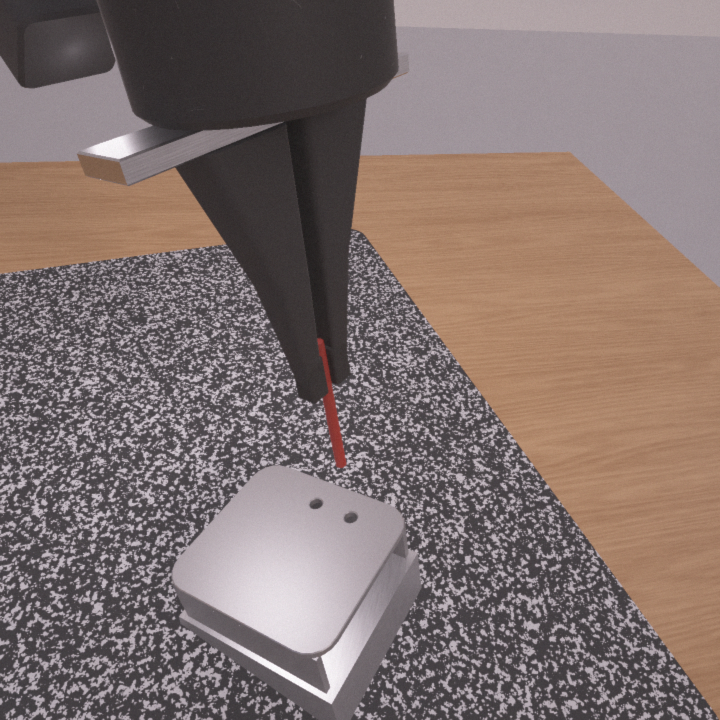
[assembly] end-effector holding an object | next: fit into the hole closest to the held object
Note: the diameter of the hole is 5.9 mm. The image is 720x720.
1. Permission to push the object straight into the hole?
Yes. It's lined up and straight, so push it straight in.
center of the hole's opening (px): [350, 516]
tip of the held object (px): [341, 464]
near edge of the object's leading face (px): [341, 468]
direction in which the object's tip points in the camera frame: [0.12, 0.80, 0.58]
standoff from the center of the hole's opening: 33.0 mm
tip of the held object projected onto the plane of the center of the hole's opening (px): [351, 517]
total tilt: 0°
